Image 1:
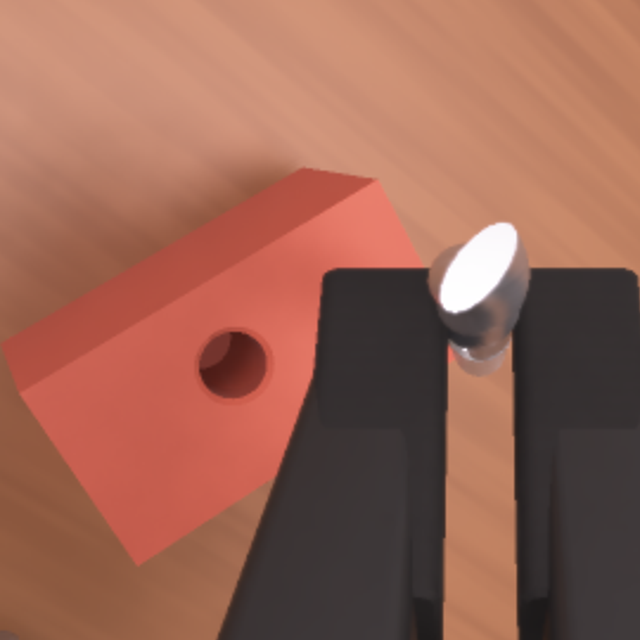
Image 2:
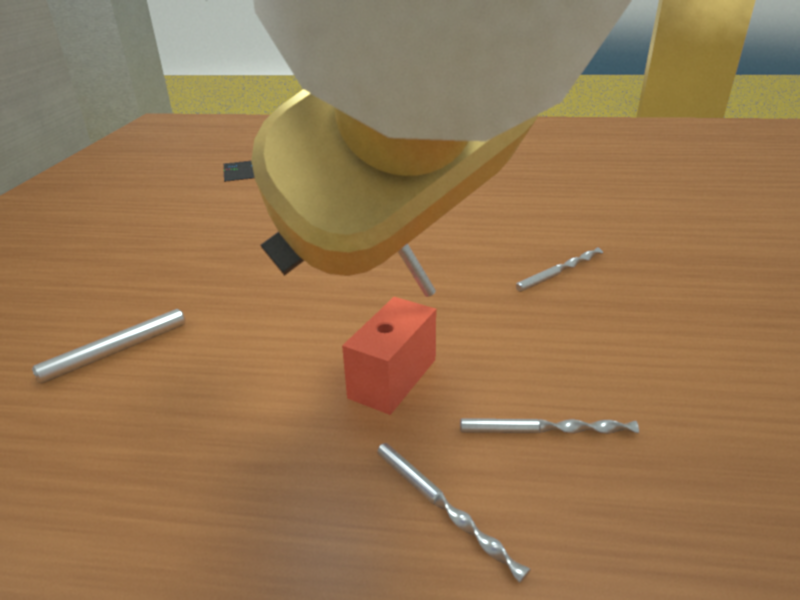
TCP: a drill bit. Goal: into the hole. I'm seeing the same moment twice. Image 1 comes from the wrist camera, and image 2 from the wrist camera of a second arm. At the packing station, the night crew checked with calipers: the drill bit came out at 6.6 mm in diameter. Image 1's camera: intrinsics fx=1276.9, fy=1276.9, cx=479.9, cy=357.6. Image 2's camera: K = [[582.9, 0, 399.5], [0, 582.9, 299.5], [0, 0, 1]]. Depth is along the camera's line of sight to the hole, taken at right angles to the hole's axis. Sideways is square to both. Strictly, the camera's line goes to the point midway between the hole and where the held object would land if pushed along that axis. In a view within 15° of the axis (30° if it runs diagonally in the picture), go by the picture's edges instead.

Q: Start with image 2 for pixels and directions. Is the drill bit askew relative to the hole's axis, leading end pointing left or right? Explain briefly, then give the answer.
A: Leading end at (430, 293)
20 mm back along its center line: (412, 264)
If it were straight, that would be at (431, 260)
The difference has a component of 18.1 px left
At about 1.96 px/mm, that's 18.1 / 1.96 = 9.2 mm
Its rear end leans asin(9.2 / 20) = 27° that way, so its leading end points right
=> Right
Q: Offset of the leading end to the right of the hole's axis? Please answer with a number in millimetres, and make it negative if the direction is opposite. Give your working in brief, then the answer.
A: Leading end at (430, 293), hole at (385, 327)
Gap along the axis ≈ 9.4 mm
Pushed straight in, it lands at (430, 308)
Its miss has a component of 45.8 px right
Scale that way ≈ 1.9 px/mm
Offset = 45.8 / 1.9 = 24.1 mm
=> 24.1
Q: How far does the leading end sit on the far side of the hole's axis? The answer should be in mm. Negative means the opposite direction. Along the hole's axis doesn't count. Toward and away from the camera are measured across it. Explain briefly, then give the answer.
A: Image 2: leading end at (430, 293), hole at (385, 327)
Image 1: leading end at (479, 350), hole at (234, 366)
Let g be the gap along the axis, d the offset away from image 2's camera, and s the offset to the right in image 2
s ≈ 24.0 mm
In image 2 it looks 16.7 mm out along the axis: 0.82 g + 0.58 d - 0.03 s = 16.7
In image 1 it looks -21.0 mm across the axis (down is positive): -0.98 d - 0.18 s = -21.0
Solving: g = 9.2 mm, d = 17.0 mm
=> 17.0
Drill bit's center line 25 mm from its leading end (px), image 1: (479, 336)
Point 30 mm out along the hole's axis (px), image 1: (300, 419)
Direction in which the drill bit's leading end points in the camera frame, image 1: [0.00, 0.06, 1.00]
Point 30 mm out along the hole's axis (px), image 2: (383, 277)
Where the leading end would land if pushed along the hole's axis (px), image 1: (451, 338)
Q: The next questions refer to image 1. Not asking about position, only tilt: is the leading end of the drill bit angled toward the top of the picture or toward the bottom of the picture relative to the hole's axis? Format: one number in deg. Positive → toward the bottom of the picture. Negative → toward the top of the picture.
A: 0
